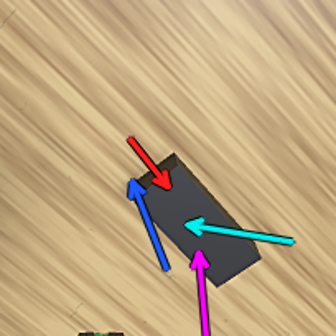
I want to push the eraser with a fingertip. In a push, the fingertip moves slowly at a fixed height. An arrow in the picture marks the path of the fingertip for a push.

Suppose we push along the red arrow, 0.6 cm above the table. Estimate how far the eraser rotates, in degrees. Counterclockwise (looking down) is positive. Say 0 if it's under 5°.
0
